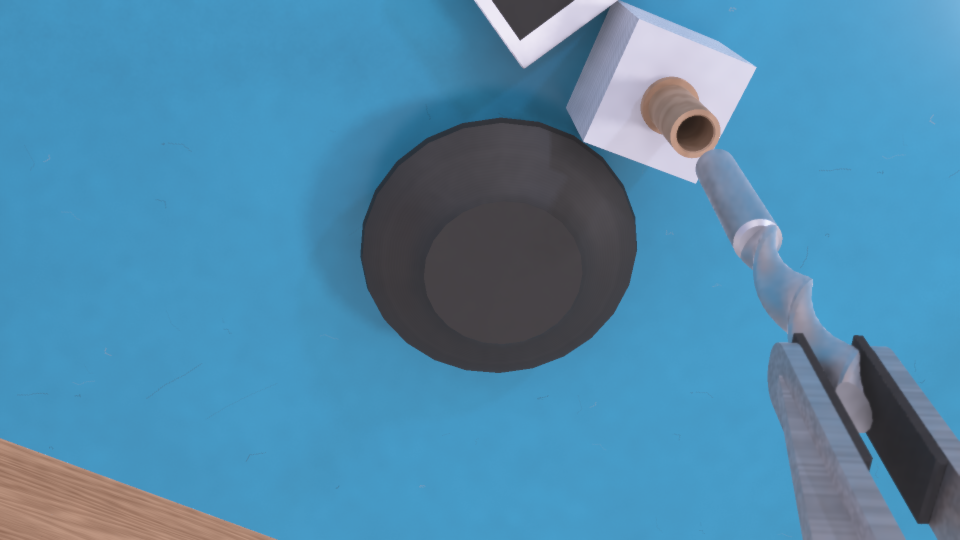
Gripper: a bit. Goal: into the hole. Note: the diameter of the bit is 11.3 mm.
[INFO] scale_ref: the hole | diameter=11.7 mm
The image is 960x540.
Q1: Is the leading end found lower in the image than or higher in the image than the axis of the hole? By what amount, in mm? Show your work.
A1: Leading end at (714, 166), hole at (695, 134)
Gap along the axis ≈ 25.0 mm
Pushed straight in, it lands at (691, 140)
Its miss has a component of 6.2 px down in the image
Scale that way ≈ 3.09 px/mm
Offset = 6.2 / 3.09 = 2.0 mm
=> Lower, 2.0 mm
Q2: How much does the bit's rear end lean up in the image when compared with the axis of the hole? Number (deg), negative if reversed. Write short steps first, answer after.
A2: Leading end at (714, 166)
50 mm back along its center line: (754, 235)
If it were straight, that would be at (775, 235)
The difference has a component of 0.2 px down in the image
At about 3.91 px/mm, that's 0.2 / 3.91 = 0.1 mm
Its rear end leans asin(0.1 / 50) = 0° that way
=> 0
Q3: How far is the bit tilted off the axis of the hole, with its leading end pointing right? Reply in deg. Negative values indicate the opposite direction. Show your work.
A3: Leading end at (714, 166)
50 mm back along its center line: (754, 235)
If it were straight, that would be at (775, 235)
The difference has a component of 20.8 px left
At about 4.14 px/mm, that's 20.8 / 4.14 = 5.0 mm
Its rear end leans asin(5.0 / 50) = 6° that way, so its leading end points right
=> 6
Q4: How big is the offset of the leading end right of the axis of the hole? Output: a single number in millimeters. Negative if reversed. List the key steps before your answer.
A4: Leading end at (714, 166), hole at (695, 134)
Gap along the axis ≈ 25.0 mm
Pushed straight in, it lands at (691, 140)
Its miss has a component of 3.3 px left
Scale that way ≈ 3.14 px/mm
Offset = 3.3 / 3.14 = 1.1 mm
=> -1.1
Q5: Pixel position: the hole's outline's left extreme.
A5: (677, 134)
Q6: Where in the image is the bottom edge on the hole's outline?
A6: (693, 151)
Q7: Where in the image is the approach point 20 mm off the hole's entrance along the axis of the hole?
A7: (713, 154)
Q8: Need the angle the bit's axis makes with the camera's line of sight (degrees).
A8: 22°
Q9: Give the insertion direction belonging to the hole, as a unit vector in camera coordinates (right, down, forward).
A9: [-0.05, -0.44, 0.90]
